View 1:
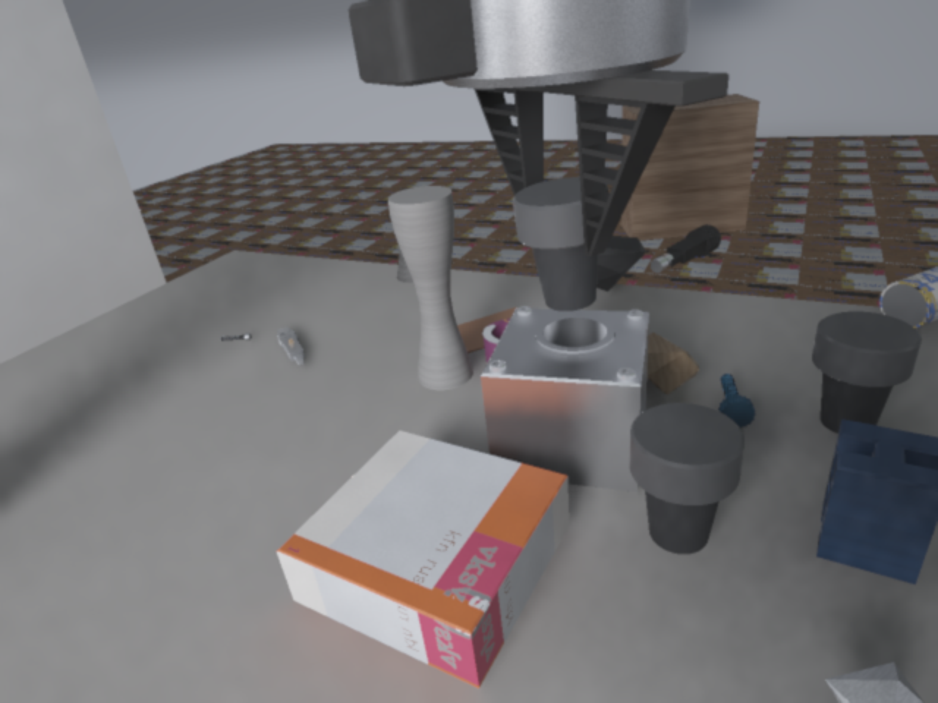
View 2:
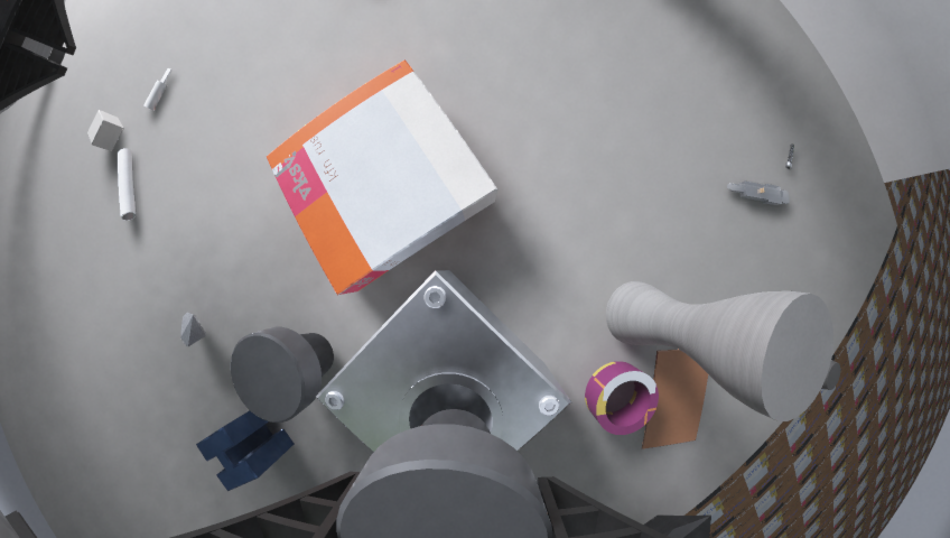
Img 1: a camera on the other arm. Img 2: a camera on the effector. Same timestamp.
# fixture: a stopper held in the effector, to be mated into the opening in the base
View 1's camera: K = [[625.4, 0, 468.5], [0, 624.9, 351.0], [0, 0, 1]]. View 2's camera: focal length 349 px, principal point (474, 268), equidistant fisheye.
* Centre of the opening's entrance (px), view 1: (574, 331)
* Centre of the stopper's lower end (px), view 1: (570, 299)
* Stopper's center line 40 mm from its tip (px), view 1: (560, 204)
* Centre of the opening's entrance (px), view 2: (450, 422)
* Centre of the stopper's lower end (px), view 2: (454, 443)
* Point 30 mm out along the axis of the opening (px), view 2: (440, 474)
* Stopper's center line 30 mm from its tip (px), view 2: (447, 503)
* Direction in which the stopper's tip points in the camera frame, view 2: [-0.01, 0.07, 1.00]
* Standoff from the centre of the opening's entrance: 13.9 mm
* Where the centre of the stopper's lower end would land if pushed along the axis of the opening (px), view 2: (457, 422)
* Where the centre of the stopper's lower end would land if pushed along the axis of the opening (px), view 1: (571, 329)

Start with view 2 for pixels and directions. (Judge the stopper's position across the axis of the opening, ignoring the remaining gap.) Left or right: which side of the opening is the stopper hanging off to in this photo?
right

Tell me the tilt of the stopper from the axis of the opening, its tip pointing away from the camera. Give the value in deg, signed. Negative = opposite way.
3.9
